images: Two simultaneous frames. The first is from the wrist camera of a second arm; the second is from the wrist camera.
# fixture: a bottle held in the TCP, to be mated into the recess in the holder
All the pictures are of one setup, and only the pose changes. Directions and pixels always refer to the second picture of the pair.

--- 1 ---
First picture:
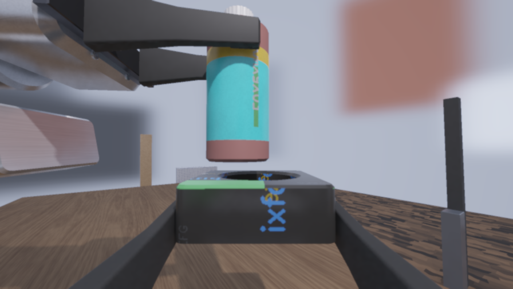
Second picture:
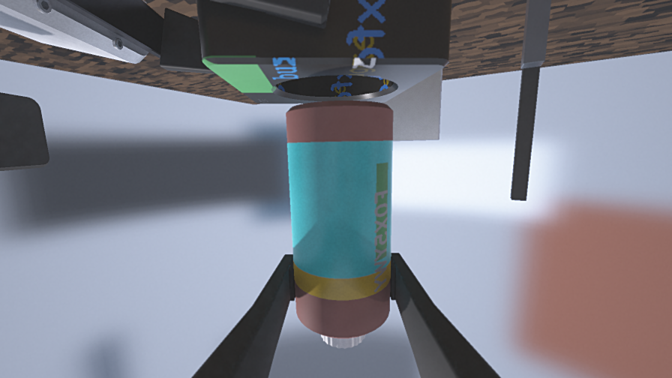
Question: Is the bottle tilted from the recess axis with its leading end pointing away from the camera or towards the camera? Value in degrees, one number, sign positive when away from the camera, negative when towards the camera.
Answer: 0
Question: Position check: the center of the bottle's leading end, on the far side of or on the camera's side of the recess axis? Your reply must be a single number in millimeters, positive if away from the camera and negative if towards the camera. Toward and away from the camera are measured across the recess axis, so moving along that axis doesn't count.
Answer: -14

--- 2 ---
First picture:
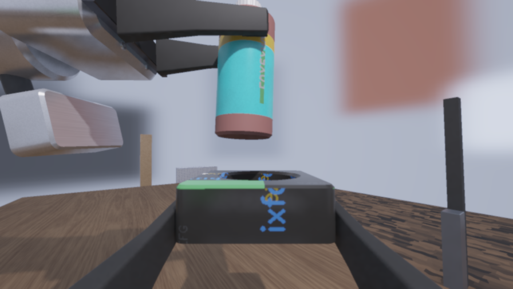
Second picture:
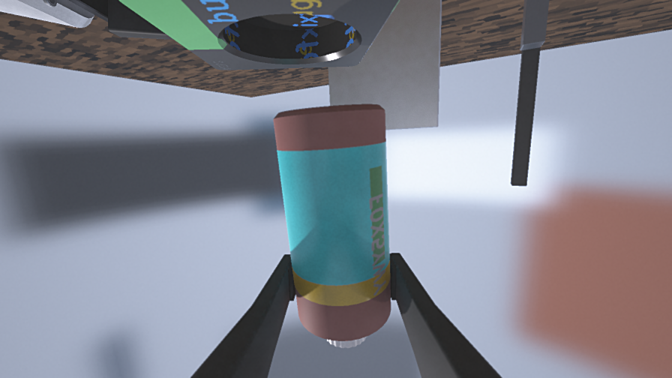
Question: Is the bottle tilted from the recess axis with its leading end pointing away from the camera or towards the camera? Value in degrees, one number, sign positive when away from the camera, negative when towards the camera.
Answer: -2
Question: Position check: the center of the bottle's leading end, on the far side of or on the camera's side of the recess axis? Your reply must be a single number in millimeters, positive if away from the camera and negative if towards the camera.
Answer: -11

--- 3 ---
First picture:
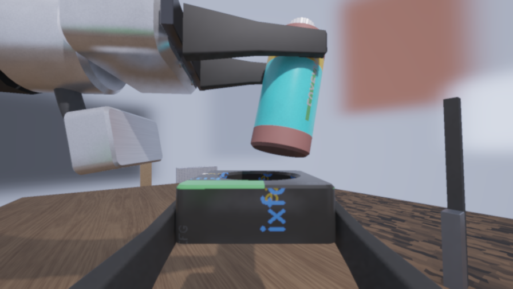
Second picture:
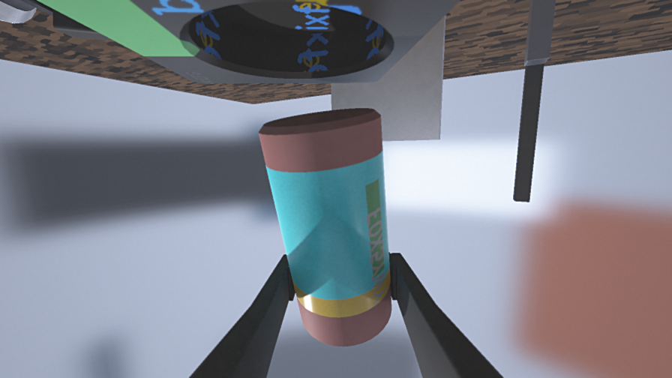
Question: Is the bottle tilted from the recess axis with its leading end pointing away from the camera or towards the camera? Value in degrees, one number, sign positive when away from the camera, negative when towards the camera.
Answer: -11
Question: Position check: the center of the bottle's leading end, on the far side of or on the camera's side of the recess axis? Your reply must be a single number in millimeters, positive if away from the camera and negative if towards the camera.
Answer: 14
